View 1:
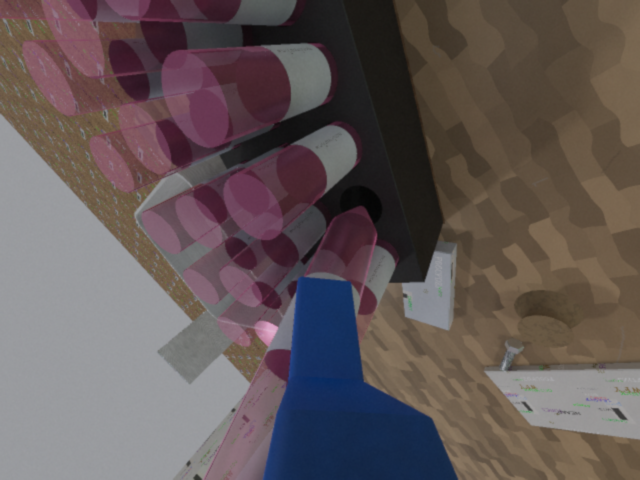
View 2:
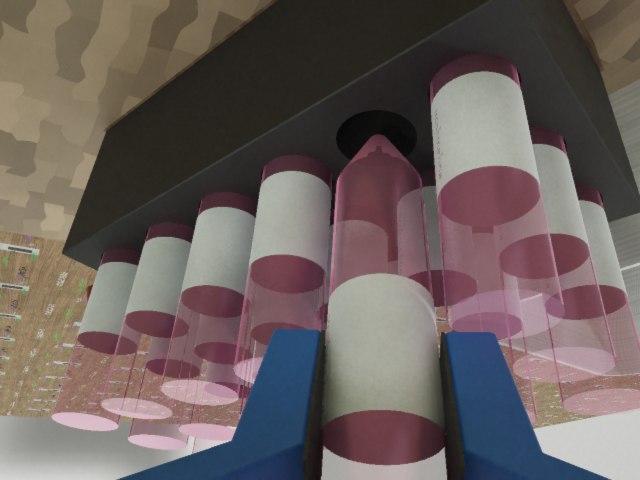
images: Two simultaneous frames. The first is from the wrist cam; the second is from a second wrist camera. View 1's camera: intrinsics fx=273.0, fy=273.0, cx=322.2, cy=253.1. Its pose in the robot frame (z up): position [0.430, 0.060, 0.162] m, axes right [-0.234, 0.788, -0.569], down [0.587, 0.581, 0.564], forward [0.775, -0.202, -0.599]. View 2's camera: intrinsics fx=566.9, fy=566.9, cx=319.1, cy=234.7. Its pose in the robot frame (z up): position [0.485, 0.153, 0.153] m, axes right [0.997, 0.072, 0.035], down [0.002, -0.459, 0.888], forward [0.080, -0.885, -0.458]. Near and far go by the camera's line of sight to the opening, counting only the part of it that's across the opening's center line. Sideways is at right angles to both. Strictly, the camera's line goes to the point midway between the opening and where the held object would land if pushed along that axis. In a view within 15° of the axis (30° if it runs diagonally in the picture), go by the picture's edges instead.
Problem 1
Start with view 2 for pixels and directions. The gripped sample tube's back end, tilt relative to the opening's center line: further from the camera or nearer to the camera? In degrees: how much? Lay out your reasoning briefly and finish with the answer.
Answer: If it were straight, the gripped sample tube would be seen about 47° from end-on
It's seen about 37° from end-on
Its back end leans 47 - 37 = 10° nearer to the camera, so its tip points further from the camera
So: nearer, 10°

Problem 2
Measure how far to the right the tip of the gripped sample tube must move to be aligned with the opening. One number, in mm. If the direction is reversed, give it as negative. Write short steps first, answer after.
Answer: Tip at (378, 142), opening at (376, 139)
Gap along the axis ≈ 2.0 mm
Pushed straight in, it lands at (378, 136)
Its miss has a component of 1.9 px to the right
Scale that way ≈ 3.88 px/mm
Offset = 1.9 / 3.88 = 0.5 mm
So: -0.5

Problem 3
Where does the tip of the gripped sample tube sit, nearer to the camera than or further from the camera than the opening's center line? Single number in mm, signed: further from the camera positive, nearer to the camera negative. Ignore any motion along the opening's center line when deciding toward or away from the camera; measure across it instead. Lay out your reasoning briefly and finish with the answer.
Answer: View 2: tip at (378, 142), opening at (376, 139)
View 1: tip at (360, 210), opening at (360, 207)
Let g be the gap along the axis, d the offset away from view 2's camera, and s the offset to the right in view 2
s ≈ 0.5 mm
In view 2 it looks 0.6 mm out along the axis: 0.73 g + 0.69 d = 0.6
In view 1 it looks 1.3 mm across the axis (right is positive): -0.94 d + 0.34 s = 1.3
Solving: g = 2.0 mm, d = -1.2 mm
So: -1.2
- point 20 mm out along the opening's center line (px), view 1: (342, 228)
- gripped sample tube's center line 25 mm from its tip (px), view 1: (348, 243)
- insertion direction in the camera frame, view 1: [0.46, -0.56, 0.69]
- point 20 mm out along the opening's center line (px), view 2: (376, 201)
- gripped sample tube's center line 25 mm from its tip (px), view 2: (379, 209)
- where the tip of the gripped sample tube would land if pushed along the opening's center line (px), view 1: (362, 208)
